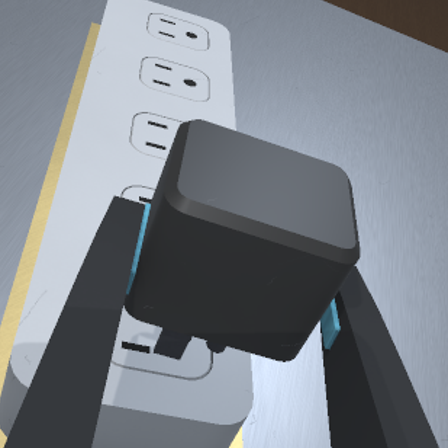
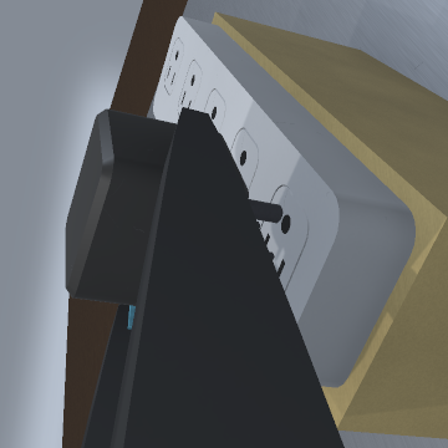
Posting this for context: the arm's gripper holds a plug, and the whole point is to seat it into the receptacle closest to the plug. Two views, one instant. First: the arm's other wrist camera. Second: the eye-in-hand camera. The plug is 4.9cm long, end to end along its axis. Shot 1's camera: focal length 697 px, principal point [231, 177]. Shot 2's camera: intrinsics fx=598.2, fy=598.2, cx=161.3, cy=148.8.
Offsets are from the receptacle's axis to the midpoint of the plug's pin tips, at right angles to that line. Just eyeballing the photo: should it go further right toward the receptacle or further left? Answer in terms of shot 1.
It should go further left.

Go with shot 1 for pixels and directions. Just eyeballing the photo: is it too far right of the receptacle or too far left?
It's too far right.

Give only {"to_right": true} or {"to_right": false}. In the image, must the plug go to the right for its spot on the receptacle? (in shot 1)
{"to_right": false}

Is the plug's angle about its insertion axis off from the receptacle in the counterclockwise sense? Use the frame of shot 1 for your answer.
No.

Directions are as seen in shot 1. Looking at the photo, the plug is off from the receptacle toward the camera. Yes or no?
Yes

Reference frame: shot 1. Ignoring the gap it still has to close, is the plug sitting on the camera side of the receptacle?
Yes

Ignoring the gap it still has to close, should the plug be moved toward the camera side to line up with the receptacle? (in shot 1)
No
